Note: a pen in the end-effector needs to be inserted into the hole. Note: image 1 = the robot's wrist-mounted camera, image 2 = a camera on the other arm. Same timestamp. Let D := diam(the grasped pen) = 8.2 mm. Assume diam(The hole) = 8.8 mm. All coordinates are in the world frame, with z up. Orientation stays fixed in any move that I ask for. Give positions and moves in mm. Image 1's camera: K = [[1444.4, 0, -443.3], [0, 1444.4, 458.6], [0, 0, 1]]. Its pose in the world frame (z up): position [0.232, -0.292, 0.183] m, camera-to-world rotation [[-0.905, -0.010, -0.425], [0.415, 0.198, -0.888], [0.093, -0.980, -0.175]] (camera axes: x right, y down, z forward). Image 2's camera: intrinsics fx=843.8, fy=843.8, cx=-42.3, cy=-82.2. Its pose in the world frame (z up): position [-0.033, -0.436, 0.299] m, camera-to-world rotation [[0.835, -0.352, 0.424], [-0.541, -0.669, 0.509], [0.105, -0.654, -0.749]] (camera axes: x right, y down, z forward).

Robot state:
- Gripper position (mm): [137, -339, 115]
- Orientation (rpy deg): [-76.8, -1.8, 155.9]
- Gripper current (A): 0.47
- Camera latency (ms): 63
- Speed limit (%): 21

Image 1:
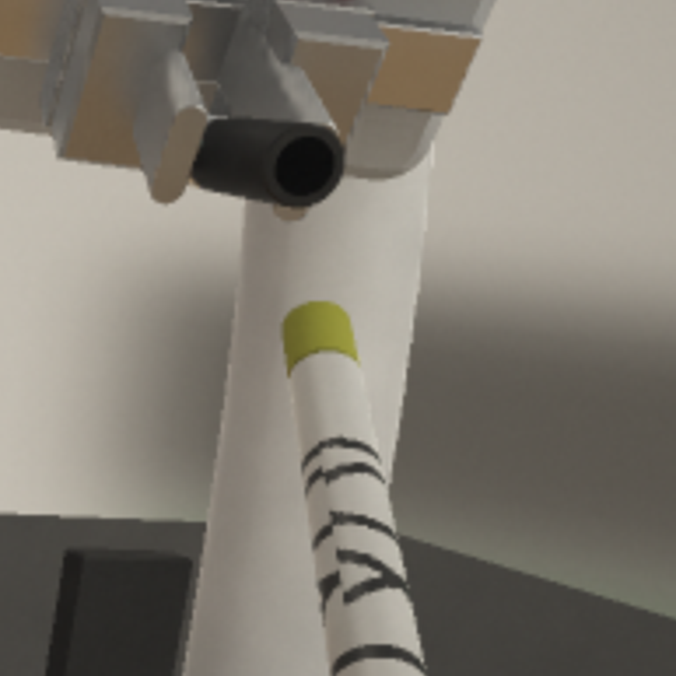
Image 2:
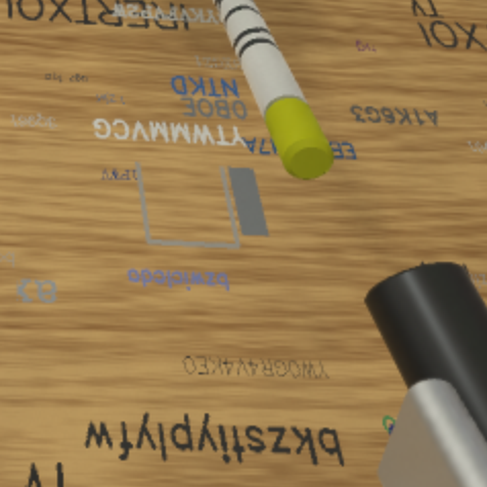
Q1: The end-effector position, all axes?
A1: [137, -339, 115]

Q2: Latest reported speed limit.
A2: 21%
